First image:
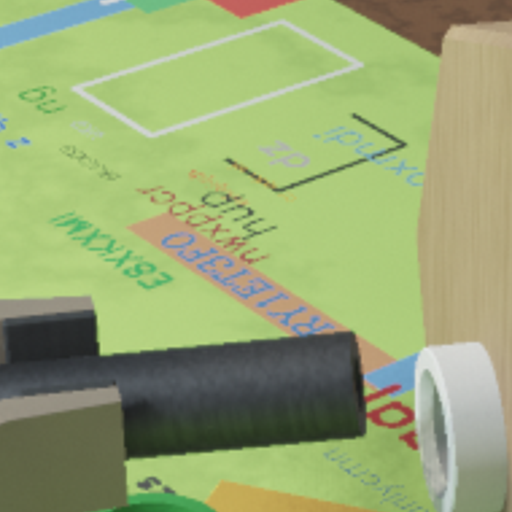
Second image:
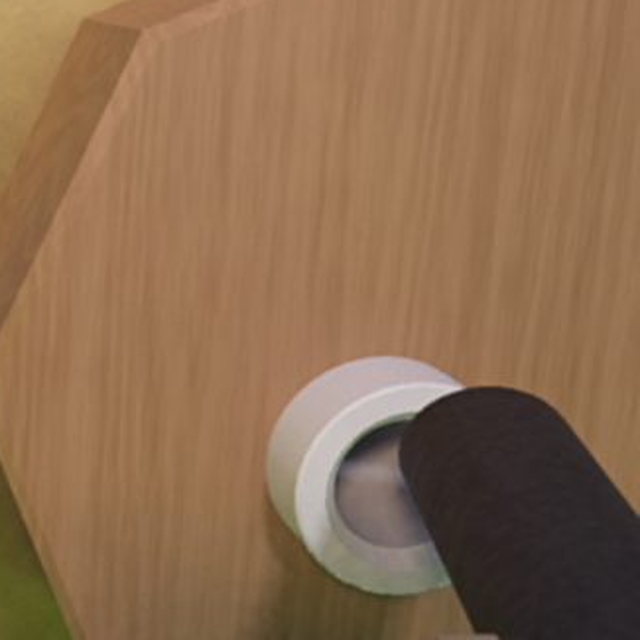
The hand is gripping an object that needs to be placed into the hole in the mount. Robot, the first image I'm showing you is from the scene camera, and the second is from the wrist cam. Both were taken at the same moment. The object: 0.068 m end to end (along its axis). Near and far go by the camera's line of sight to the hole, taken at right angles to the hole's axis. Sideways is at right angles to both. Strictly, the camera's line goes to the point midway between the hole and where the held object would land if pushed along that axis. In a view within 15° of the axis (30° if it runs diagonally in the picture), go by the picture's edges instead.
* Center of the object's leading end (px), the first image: (358,384)
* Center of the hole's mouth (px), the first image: (433,434)
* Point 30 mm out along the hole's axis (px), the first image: (249,455)
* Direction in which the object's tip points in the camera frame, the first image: [1.00, -0.09, -0.04]
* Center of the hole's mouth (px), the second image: (412,492)
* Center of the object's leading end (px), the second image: (485,455)
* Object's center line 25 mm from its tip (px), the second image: (583,619)
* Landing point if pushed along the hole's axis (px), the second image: (421,408)
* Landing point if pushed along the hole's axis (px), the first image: (433,375)

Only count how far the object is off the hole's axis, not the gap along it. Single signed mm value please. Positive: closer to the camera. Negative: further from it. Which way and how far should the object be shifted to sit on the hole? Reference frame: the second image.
-6.9

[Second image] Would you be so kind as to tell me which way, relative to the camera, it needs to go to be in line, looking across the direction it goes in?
Away from the camera

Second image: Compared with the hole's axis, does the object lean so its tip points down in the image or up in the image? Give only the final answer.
Up

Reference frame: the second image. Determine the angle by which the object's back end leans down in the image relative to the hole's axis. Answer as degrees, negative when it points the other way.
15.1

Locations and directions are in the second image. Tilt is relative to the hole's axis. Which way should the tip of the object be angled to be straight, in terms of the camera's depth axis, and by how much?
Toward the camera, 6.4°

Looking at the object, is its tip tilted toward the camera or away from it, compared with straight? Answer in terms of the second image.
away

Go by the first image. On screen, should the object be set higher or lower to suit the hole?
lower

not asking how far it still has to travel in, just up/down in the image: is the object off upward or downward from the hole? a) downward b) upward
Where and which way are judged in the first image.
b
